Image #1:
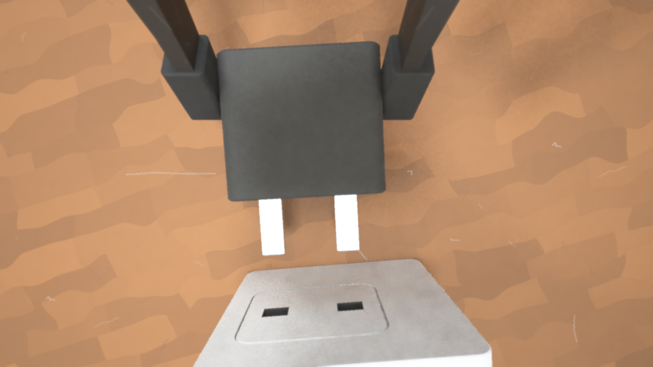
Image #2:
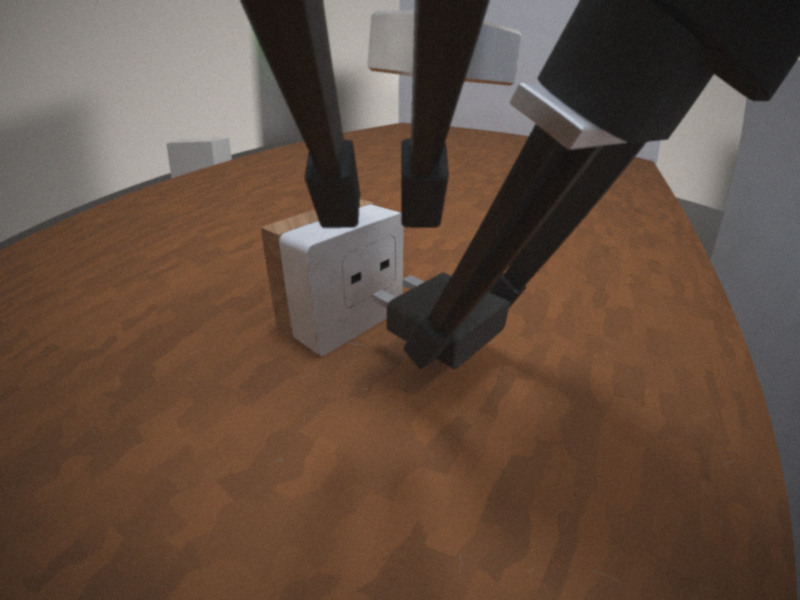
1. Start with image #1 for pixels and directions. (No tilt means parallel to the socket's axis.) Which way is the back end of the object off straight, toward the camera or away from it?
Away from the camera, by 2°.

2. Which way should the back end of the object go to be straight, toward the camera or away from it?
Toward the camera, by 2°.

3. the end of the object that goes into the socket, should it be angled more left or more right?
right

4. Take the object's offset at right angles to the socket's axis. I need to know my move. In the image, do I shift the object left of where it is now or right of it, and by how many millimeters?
Left of it, 1.0 mm

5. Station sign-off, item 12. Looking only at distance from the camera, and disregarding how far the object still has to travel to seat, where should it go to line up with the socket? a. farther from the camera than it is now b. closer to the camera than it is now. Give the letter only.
b

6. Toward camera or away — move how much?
3.6 mm toward the camera.

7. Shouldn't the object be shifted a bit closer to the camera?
Yes
